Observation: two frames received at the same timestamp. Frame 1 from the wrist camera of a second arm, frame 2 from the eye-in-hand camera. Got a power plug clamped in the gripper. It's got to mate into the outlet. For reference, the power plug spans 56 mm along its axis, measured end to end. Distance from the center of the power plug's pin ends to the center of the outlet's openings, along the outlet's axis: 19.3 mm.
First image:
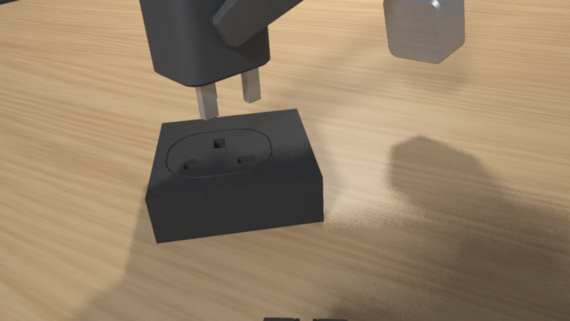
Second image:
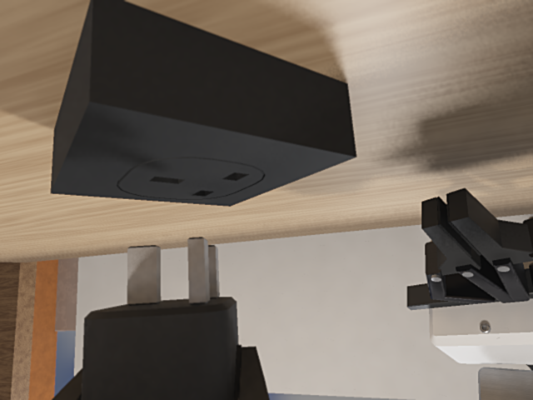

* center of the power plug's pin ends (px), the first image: (218, 102)
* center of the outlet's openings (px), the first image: (219, 151)
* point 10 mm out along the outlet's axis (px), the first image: (216, 130)
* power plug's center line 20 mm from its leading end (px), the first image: (211, 56)
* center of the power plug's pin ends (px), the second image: (171, 244)
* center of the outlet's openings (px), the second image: (190, 182)
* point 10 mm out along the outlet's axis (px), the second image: (191, 214)
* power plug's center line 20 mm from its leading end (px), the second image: (171, 318)
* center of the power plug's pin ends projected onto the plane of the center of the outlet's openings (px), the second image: (170, 178)
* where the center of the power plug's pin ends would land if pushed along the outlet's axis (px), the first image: (224, 142)
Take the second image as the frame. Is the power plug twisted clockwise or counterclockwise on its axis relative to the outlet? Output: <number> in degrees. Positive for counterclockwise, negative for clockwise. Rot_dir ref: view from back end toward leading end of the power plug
35.0
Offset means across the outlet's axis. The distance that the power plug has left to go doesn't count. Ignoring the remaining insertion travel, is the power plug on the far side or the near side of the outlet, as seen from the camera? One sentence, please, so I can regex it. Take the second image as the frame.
It is on the near side.
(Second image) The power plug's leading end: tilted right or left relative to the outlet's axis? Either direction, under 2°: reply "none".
none
